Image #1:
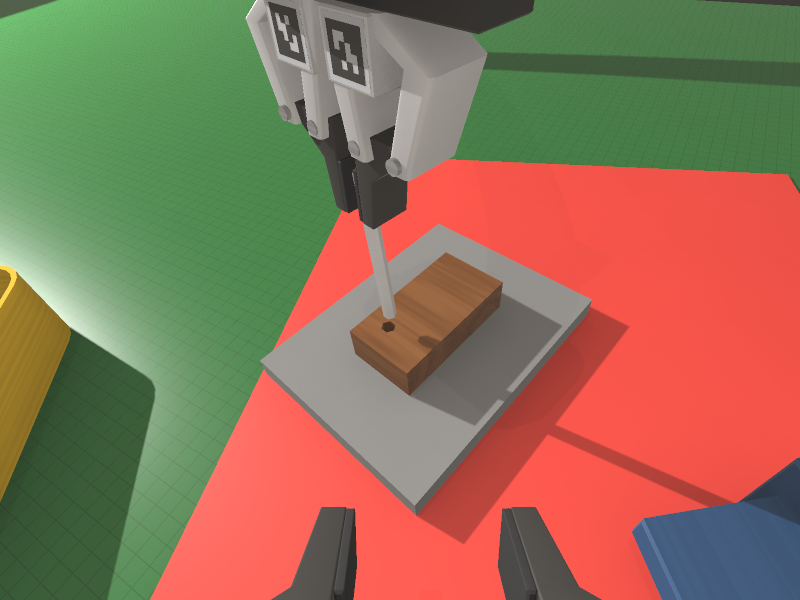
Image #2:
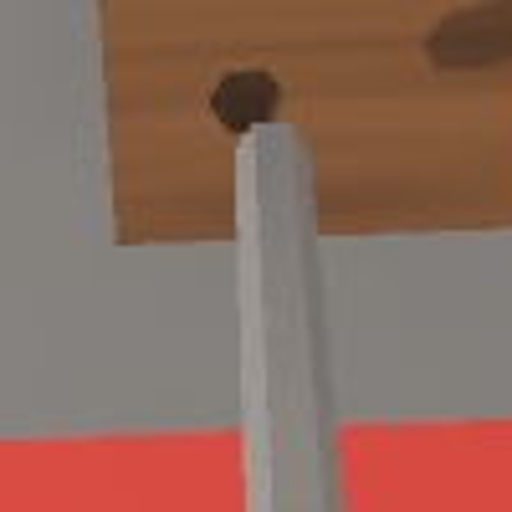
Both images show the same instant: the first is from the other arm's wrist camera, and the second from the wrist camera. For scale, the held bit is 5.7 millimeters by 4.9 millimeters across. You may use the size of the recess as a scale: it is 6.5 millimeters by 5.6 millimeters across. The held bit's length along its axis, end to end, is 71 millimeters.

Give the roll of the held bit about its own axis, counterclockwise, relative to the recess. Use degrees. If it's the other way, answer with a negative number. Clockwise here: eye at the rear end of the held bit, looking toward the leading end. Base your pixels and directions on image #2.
-3
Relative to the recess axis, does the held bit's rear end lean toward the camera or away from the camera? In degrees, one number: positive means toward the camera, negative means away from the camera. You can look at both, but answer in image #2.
-3
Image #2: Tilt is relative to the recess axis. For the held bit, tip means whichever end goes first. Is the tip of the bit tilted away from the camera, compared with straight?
No
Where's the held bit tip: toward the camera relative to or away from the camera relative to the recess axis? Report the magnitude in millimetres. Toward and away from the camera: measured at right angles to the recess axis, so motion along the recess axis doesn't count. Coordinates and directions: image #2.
Toward, 0.6 mm
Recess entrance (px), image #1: (388, 326)
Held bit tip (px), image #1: (390, 314)
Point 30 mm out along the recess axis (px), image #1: (381, 278)
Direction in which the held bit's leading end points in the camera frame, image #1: [0.11, 0.65, 0.75]
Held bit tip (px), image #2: (271, 149)
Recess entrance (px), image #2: (248, 102)
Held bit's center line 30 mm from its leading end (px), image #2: (288, 417)
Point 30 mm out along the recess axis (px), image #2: (259, 323)
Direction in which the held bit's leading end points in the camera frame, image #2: [0.00, -0.36, 0.93]
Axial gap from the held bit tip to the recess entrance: 8.7 mm
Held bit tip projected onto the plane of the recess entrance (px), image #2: (267, 94)
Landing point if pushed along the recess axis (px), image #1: (392, 327)
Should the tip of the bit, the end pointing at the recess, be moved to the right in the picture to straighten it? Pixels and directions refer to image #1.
No
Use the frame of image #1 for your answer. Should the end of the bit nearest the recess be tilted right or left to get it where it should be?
left
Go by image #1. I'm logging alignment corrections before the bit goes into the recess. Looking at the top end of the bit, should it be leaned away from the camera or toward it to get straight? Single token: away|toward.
away
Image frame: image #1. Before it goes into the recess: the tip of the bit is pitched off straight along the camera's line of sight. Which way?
Away from the lens
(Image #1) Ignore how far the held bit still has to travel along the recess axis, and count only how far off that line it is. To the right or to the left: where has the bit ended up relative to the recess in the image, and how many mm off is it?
To the right, 1.5 mm
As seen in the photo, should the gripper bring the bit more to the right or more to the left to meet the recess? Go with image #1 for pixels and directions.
It should bring it more to the left.
